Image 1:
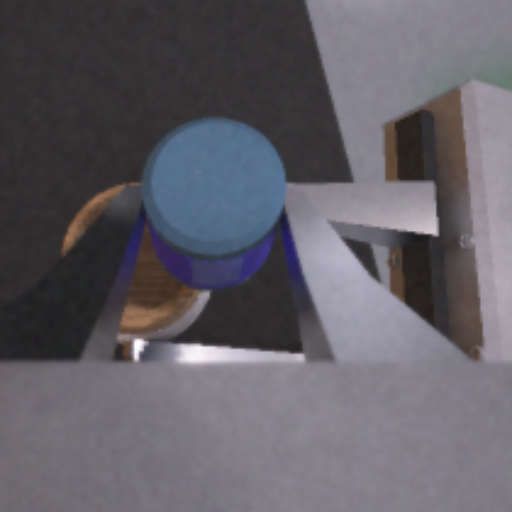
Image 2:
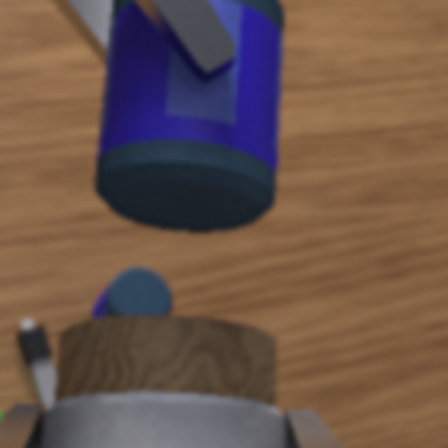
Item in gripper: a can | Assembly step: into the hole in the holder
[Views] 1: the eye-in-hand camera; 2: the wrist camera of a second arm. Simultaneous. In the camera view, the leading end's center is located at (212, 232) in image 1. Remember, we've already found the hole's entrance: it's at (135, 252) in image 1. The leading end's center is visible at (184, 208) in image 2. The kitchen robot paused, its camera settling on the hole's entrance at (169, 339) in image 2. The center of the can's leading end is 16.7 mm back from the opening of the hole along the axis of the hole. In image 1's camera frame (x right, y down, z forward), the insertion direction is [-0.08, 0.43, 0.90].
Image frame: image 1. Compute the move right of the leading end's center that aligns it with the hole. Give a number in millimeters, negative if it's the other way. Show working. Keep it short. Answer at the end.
Leading end at (212, 232), hole at (135, 252)
Gap along the axis ≈ 16.7 mm
Pushed straight in, it lands at (212, 249)
Its miss has a component of 76.5 px right
Scale that way ≈ 3.98 px/mm
Offset = 76.5 / 3.98 = 19.2 mm
Answer: -19.2
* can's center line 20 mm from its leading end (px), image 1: (213, 205)
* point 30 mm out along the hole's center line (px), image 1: (124, 220)
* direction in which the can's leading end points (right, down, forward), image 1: [-0.08, 0.47, 0.88]
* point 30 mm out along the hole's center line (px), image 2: (175, 172)
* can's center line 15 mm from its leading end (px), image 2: (191, 119)
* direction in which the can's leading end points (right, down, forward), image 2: [-0.05, 0.97, -0.26]
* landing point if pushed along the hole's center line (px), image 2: (180, 313)
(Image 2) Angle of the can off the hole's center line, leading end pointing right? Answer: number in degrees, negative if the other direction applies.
-2
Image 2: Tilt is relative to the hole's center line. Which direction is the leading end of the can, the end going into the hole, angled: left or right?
left
